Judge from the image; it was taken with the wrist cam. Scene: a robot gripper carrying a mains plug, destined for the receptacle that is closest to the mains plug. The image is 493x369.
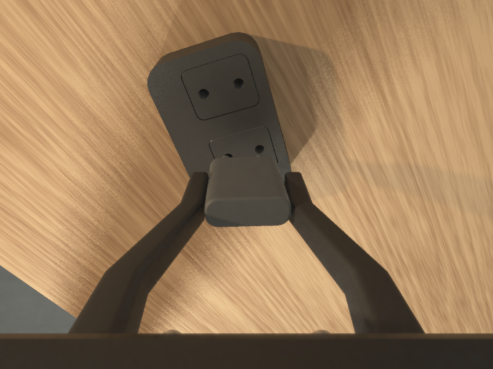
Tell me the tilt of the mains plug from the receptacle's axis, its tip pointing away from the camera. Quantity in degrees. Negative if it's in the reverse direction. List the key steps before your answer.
If it were straight, the mains plug would be seen about 31° from end-on
It's seen about 21° from end-on
Its back end leans 31 - 21 = 10° toward the camera, so its tip points away from the camera
=> 10

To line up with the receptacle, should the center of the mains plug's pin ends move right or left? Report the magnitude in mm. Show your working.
Tip at (242, 158), receptacle at (243, 153)
Gap along the axis ≈ 7.5 mm
Pushed straight in, it lands at (242, 151)
Its miss has a component of 0.9 px left
Scale that way ≈ 1.74 px/mm
Offset = 0.9 / 1.74 = 0.5 mm
=> Right, 0.5 mm

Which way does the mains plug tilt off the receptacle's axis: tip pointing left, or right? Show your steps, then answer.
Tip at (242, 158)
50 mm back along its center line: (246, 200)
If it were straight, that would be at (241, 216)
The difference has a component of 4.8 px right
At about 2.3 px/mm, that's 4.8 / 2.3 = 2.1 mm
Its back end leans asin(2.1 / 50) = 2° that way, so its tip points left
=> Left

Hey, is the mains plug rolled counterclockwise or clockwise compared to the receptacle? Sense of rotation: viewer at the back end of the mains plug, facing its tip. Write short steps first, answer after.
Across its tip, its midline runs from (222, 158) to (263, 157)
Matched to the receptacle, that would run from (223, 164) to (262, 152)
So it's rolled about 17° clockwise
=> Clockwise

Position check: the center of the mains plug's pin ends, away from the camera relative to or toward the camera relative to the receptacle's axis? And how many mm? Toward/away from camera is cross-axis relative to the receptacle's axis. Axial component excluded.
Toward, 1.3 mm

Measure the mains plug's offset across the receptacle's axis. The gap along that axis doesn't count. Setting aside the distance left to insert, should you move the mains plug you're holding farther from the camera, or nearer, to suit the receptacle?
Farther

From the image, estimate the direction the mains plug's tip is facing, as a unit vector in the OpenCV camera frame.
[-0.04, -0.43, 0.90]
